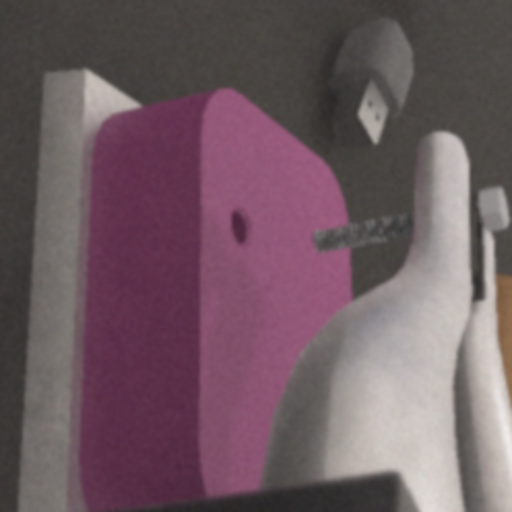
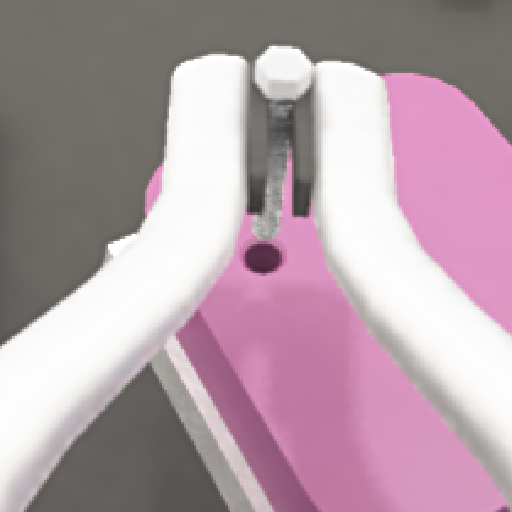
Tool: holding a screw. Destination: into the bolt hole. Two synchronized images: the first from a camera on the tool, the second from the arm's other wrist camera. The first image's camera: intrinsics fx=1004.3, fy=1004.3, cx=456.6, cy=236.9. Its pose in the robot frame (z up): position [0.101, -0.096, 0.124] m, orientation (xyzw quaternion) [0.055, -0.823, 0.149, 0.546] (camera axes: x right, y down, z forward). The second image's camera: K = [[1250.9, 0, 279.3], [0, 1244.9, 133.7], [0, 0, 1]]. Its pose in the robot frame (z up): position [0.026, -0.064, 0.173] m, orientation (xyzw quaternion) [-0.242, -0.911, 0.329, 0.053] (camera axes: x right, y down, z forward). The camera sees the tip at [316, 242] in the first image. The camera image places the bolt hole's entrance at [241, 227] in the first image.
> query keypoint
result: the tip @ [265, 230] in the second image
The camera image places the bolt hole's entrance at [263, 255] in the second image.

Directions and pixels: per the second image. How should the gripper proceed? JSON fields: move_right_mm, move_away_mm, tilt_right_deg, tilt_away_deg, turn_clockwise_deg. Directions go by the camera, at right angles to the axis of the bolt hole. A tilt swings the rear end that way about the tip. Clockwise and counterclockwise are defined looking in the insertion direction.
{"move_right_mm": -0.2, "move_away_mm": 5.3, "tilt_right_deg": -3, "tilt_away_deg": -5, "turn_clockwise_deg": 0}
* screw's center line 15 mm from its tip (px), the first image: [433, 220]
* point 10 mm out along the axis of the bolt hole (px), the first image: [311, 214]
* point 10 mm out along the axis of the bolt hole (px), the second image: [264, 202]
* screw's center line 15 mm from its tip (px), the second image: [277, 129]
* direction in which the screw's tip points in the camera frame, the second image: [-0.08, 0.72, 0.69]
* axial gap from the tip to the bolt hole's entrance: 11.7 mm
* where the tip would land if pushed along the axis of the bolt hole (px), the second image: [263, 292]
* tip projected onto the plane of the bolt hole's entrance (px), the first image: [232, 256]
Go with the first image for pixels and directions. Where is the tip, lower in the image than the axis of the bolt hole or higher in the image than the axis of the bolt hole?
lower
